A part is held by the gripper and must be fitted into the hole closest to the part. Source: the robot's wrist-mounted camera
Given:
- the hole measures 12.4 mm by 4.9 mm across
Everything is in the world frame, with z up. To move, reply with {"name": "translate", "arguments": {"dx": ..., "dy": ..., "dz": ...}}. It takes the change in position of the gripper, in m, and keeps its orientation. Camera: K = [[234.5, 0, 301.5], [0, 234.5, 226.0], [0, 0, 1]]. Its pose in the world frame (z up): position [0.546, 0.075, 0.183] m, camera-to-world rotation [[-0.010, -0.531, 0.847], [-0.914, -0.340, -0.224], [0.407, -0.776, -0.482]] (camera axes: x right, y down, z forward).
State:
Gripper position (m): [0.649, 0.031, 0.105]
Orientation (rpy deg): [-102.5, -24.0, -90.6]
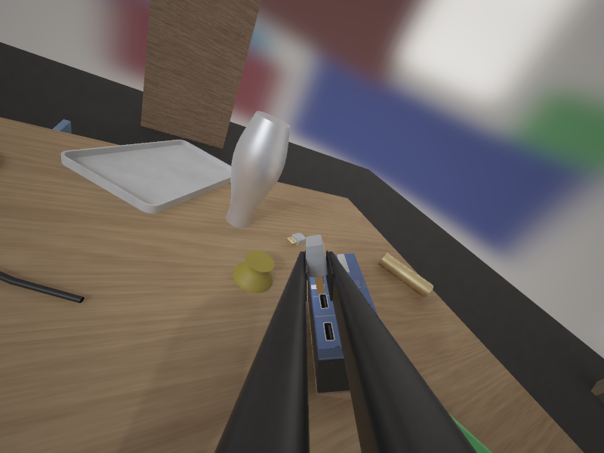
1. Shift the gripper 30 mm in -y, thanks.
{"name": "translate", "arguments": {"dx": 0.000, "dy": -0.030, "dz": 0.000}}
